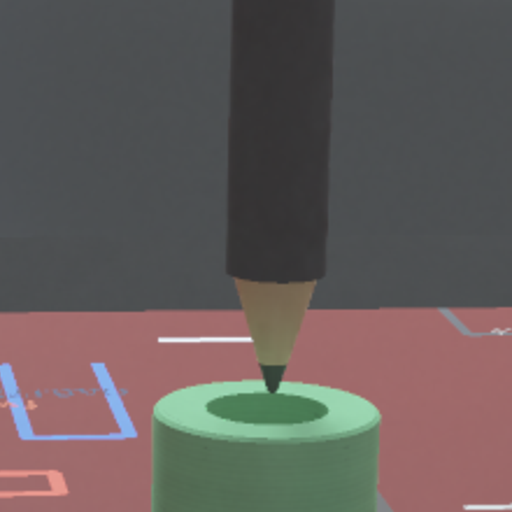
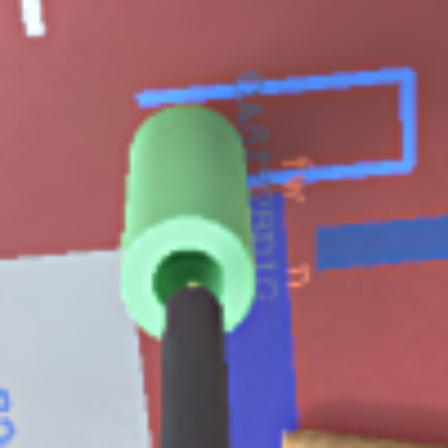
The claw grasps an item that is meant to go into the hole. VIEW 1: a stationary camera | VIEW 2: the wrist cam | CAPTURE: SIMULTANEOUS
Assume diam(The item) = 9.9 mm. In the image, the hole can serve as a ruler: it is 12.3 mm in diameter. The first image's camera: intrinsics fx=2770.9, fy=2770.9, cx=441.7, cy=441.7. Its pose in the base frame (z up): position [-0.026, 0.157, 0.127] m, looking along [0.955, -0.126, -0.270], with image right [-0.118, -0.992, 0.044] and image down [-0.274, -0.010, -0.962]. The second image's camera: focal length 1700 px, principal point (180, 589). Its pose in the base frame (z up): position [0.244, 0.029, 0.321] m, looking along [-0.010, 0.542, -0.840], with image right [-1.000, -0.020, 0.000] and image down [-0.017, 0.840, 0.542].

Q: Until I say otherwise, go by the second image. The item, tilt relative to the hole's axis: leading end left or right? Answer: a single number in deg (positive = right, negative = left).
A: 0.0
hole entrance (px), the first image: (267, 408)
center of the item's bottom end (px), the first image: (272, 391)
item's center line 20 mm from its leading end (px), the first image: (278, 192)
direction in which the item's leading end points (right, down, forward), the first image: [-0.04, 0.96, 0.27]
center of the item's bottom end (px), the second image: (193, 285)
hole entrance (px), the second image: (188, 282)
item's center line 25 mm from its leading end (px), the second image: (194, 349)
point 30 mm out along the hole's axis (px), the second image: (189, 360)
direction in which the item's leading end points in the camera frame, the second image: [0.00, -0.54, 0.84]
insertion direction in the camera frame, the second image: [0.00, -0.54, 0.84]
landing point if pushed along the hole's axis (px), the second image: (193, 280)
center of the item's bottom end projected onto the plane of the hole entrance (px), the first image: (271, 410)
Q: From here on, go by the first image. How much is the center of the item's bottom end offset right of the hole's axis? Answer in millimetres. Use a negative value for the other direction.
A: 0
